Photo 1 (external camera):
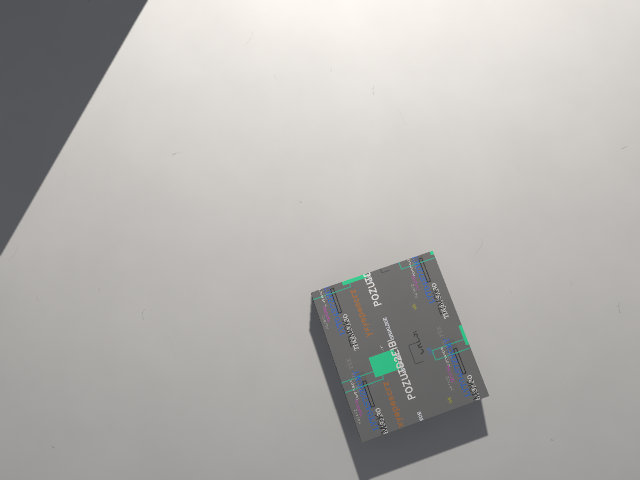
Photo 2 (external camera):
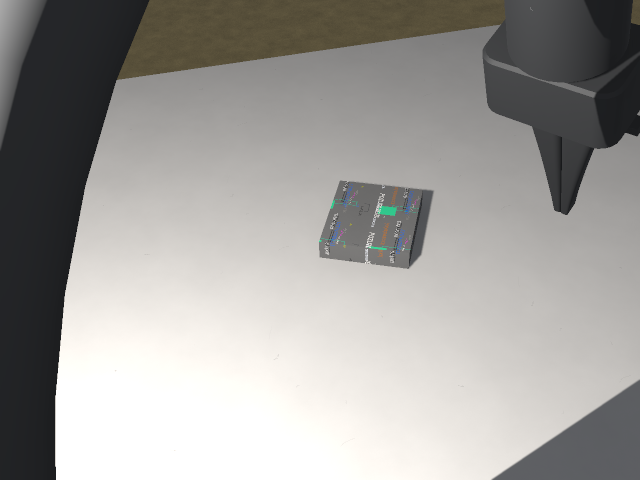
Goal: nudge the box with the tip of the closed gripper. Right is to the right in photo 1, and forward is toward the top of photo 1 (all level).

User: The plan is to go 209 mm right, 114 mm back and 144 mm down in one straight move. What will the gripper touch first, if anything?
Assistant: The box
